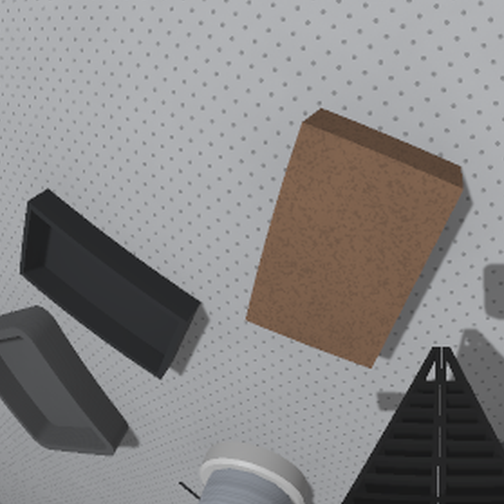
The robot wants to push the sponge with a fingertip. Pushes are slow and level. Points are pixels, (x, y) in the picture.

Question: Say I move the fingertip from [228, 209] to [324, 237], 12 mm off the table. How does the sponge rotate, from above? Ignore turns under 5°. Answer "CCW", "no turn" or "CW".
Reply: no turn
